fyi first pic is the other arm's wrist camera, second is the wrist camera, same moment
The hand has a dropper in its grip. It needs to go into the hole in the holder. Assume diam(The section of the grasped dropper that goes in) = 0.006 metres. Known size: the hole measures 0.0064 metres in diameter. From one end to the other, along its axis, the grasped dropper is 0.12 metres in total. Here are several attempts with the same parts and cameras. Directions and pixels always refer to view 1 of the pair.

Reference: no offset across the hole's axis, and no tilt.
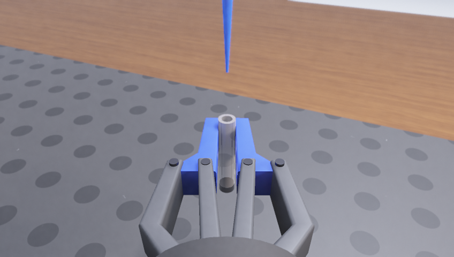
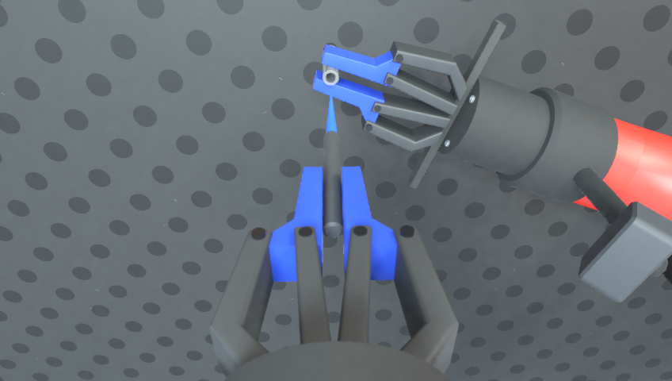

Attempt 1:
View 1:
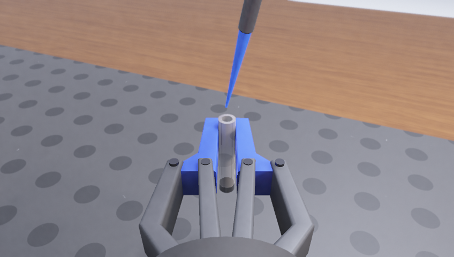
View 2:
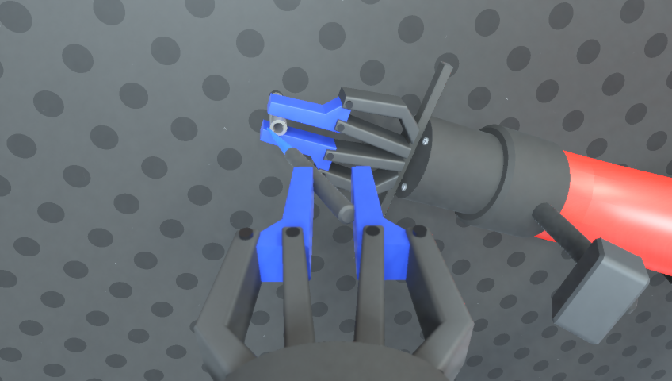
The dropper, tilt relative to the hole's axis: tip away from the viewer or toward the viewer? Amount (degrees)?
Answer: 10.9° away

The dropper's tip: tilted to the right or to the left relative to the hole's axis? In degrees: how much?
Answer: 10.7° left
